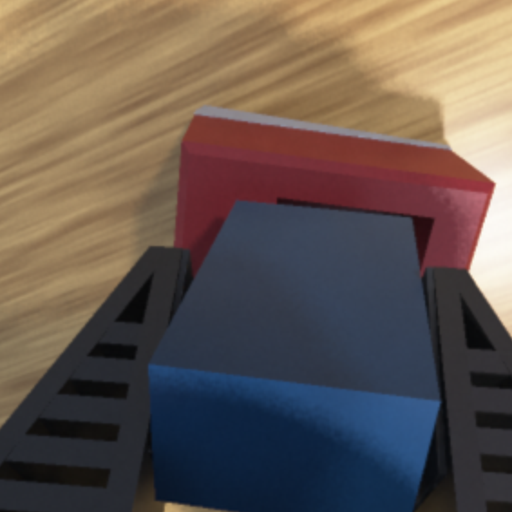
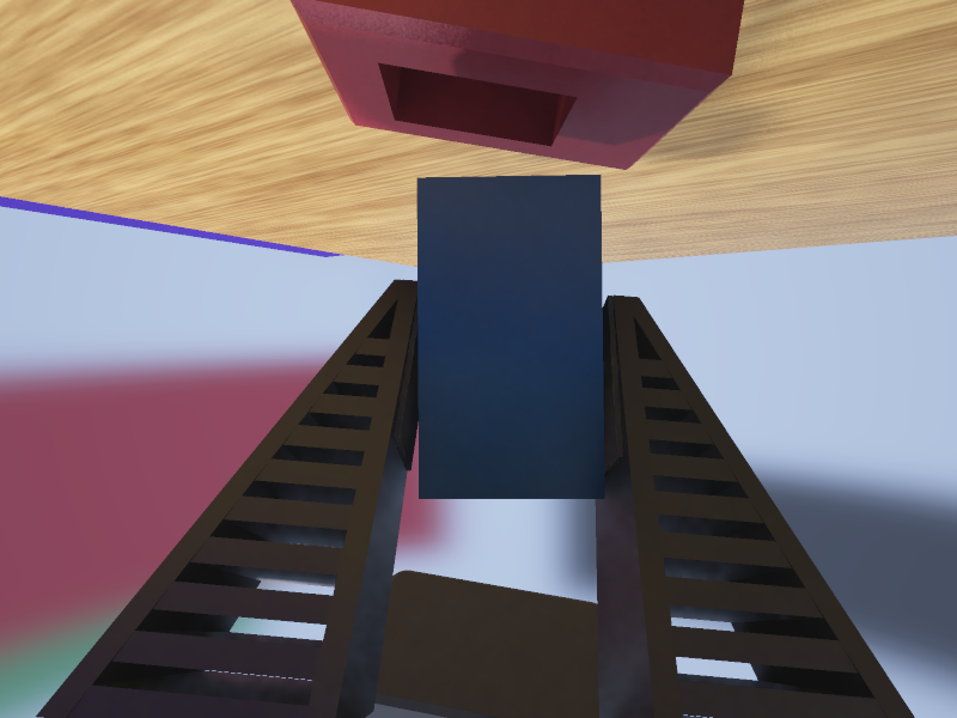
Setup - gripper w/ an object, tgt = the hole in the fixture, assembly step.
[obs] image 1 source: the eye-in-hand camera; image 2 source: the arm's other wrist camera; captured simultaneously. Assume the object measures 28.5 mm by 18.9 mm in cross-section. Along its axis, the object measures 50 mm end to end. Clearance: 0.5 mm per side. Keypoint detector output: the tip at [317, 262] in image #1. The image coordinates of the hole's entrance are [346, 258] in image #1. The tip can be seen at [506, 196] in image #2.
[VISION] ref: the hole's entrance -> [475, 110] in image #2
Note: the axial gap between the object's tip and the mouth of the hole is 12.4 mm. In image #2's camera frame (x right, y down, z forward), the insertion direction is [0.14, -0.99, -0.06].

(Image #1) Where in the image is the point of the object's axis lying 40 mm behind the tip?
[293, 400]
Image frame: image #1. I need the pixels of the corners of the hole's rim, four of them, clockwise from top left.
[277, 197], [435, 218], [409, 314], [262, 296]
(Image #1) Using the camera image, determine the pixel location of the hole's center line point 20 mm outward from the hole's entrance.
[362, 301]
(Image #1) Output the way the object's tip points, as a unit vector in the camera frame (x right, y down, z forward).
[0.15, -0.52, 0.84]
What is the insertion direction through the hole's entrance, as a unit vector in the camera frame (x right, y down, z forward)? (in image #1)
[-0.01, -0.48, 0.88]
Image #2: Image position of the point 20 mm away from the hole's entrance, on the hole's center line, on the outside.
[459, 231]
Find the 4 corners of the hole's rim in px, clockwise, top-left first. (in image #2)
[377, 62], [577, 97], [551, 146], [394, 120]
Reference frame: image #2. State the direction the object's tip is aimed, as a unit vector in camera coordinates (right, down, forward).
[-0.01, -1.00, 0.02]
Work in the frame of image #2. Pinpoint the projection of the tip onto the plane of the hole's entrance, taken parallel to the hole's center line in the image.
[516, 124]
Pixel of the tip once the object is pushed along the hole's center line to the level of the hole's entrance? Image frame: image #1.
[311, 238]
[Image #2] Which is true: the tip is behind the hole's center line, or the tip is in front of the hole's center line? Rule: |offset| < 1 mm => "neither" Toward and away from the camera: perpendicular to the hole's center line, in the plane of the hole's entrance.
behind
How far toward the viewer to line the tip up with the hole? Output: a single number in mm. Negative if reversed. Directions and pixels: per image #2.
+3.2
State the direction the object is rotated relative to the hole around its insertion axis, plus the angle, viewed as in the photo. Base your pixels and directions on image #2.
counterclockwise, 4°
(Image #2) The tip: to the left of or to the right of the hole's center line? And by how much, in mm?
right, 7.2 mm
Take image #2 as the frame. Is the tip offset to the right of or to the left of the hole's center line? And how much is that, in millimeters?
right, 7.2 mm
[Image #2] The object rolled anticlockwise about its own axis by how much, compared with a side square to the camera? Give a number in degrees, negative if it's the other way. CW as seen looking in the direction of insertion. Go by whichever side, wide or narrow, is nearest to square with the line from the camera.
-2
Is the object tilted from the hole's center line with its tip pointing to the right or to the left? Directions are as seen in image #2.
left
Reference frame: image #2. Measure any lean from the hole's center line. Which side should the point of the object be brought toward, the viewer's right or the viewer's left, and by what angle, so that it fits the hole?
The viewer's right, 9°
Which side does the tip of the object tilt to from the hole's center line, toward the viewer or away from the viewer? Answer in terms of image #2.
away
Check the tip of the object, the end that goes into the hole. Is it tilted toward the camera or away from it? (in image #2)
Away from it
